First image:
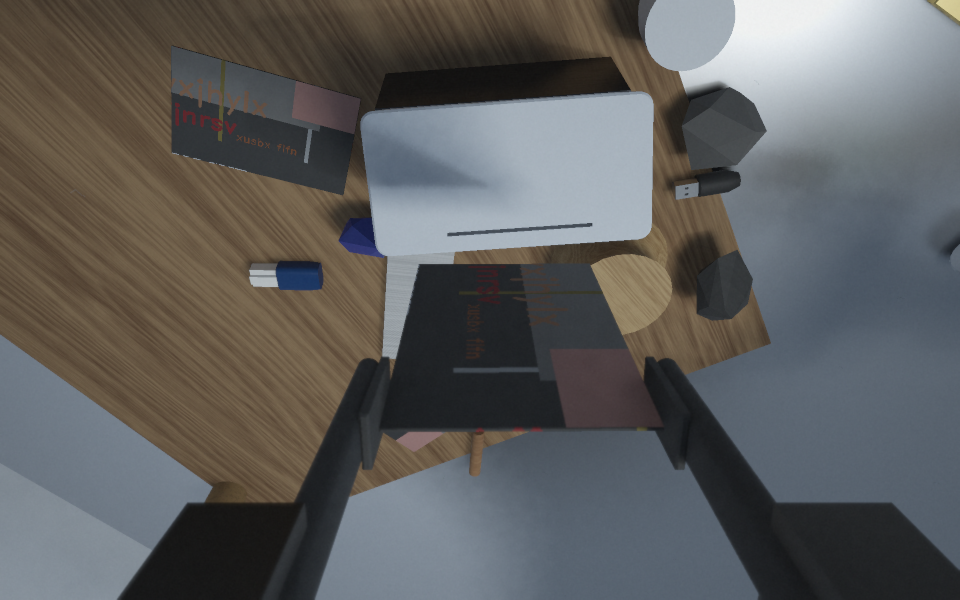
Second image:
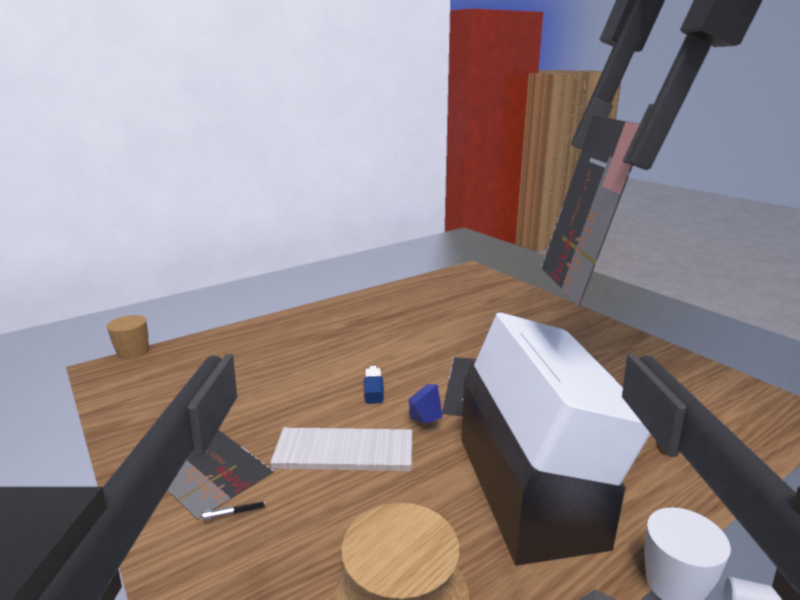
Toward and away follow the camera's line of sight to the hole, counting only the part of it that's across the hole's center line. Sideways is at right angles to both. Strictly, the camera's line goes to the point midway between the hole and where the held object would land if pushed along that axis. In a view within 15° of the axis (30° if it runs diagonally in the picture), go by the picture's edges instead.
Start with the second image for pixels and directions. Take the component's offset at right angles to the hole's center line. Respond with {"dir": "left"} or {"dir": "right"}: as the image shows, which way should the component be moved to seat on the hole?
{"dir": "right"}
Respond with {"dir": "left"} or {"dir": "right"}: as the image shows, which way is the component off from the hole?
{"dir": "left"}
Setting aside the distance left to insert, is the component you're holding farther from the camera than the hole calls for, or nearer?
Farther
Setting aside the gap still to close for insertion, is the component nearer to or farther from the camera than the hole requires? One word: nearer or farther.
farther
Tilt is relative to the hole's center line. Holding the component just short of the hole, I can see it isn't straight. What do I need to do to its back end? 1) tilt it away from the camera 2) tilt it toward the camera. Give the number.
1
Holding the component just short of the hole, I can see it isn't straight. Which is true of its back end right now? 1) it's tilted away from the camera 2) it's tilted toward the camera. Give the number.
2
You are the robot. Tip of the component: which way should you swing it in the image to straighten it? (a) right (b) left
b
